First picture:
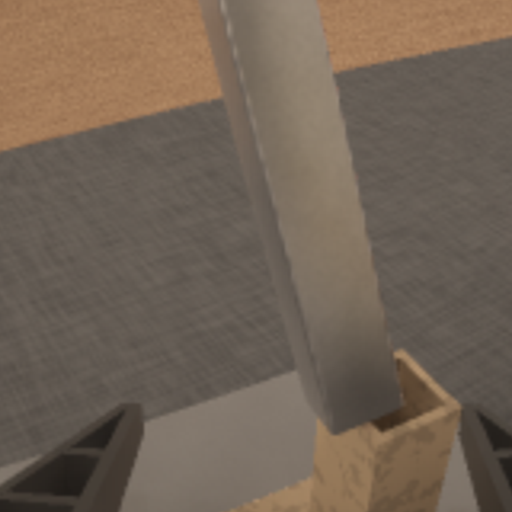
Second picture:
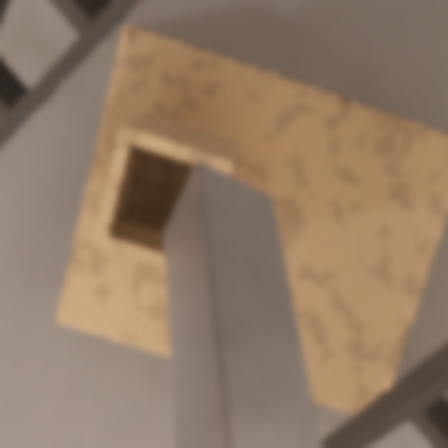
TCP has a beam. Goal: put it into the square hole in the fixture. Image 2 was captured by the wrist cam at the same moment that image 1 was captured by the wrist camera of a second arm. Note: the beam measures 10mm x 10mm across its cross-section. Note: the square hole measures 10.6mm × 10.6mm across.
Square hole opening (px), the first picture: x=391, y=393
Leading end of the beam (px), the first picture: x=353, y=401
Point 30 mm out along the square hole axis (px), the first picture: x=420, y=196
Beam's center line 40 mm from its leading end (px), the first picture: x=279, y=97
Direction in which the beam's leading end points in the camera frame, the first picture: [0.22, 0.90, 0.37]
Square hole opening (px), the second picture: x=162, y=204
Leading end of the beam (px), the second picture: x=218, y=218
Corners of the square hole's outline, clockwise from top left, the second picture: x=129, y=142, x=219, y=172, x=194, y=264, x=107, y=236
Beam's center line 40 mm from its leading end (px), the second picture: x=239, y=390
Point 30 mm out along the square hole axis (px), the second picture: x=143, y=233
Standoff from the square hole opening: 2 mm
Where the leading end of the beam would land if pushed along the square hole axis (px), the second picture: x=218, y=216
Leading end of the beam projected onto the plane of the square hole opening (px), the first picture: x=352, y=414
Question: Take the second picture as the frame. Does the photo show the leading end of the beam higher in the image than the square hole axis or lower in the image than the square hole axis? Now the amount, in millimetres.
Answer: Lower, 1 mm
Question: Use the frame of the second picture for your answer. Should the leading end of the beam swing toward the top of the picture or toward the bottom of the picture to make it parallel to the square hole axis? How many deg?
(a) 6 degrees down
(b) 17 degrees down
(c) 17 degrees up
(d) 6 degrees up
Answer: b
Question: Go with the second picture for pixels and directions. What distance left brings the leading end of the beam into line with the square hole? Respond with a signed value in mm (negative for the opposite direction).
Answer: 7
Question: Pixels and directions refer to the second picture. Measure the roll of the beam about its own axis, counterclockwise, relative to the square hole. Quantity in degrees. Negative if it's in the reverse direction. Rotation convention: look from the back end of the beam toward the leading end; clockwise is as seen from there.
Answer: -9
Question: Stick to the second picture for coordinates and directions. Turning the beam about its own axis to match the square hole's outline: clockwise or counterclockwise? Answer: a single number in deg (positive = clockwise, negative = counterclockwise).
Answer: -9
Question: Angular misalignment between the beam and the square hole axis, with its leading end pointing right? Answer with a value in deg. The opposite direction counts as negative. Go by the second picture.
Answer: -4
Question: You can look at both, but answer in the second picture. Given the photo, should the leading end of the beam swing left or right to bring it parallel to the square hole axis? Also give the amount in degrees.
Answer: Right, 4 degrees
